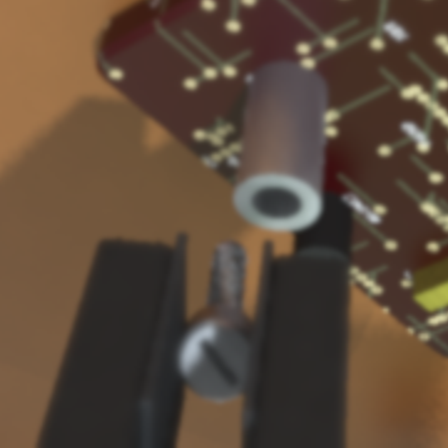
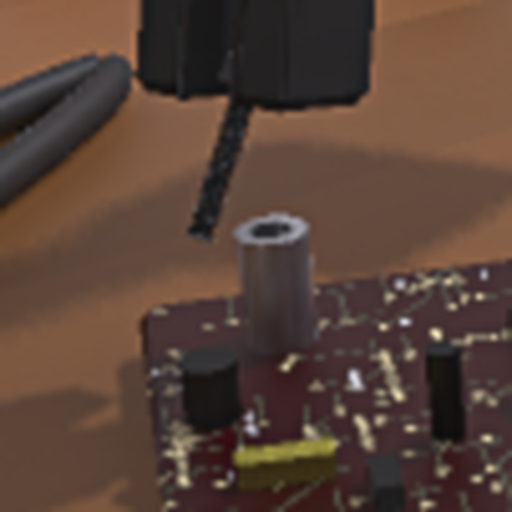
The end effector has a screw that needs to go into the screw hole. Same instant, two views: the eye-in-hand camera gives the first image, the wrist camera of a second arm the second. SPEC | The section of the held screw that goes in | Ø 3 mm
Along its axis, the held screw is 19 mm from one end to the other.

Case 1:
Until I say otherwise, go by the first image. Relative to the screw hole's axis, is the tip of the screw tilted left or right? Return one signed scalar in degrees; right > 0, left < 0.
-0.9

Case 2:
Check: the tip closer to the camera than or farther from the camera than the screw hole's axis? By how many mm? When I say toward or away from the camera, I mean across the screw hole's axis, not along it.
6.8 mm farther

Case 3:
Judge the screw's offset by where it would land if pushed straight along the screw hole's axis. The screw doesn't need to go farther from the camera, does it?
No, it doesn't.

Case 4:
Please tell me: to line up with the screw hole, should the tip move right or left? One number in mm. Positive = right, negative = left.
3.4

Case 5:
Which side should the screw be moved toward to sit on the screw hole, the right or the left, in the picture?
right

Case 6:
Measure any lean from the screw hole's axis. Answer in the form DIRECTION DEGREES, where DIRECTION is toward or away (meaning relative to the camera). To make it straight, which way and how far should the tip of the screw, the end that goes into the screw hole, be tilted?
toward 34.5
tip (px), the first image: (230, 257)
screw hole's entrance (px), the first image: (276, 203)
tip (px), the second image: (199, 239)
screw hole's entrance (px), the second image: (271, 230)
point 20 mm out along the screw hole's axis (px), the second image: (251, 37)
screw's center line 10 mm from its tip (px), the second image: (229, 142)
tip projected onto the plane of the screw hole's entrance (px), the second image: (200, 248)
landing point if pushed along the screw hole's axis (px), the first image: (231, 247)

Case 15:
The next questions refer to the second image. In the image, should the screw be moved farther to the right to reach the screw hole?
Yes

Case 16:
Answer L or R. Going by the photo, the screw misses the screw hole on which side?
L

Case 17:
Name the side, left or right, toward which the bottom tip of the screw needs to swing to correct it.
right

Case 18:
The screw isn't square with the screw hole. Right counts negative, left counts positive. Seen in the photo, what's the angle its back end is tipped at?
-23.4°
